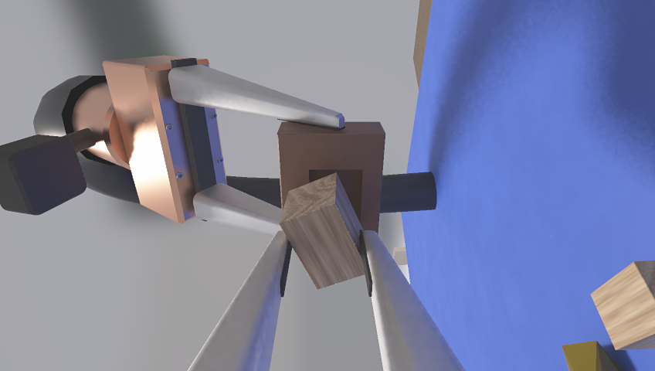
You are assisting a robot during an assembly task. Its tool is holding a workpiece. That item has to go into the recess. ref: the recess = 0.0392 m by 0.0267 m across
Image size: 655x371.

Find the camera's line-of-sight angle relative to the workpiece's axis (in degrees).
30 degrees

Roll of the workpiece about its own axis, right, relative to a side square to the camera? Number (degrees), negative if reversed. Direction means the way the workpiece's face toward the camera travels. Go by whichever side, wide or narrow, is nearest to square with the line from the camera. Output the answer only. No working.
-28

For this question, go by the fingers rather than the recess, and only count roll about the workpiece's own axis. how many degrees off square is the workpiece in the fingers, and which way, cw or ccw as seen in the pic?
24° ccw

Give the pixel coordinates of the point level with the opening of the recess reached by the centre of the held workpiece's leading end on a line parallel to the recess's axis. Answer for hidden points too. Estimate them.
(328, 207)

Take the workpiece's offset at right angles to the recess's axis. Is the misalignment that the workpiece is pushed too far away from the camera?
Yes

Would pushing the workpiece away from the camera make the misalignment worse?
Yes

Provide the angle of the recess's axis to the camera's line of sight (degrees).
29 degrees

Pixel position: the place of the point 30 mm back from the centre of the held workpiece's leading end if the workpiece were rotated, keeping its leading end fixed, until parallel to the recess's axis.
(328, 248)

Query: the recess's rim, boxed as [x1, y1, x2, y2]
[308, 169, 362, 236]

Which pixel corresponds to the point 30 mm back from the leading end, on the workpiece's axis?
(325, 248)

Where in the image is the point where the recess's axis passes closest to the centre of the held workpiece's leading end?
(335, 209)

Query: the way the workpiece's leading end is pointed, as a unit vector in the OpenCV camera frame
[0.04, -0.44, 0.90]

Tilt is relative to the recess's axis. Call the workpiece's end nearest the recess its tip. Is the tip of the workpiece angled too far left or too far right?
Too far right

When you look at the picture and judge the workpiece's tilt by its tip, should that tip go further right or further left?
The tip should go further left.

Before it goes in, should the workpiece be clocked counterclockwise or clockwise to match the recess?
clockwise

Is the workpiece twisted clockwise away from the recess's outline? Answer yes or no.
No

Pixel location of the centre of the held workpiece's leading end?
(328, 213)

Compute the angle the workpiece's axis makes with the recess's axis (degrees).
2 degrees
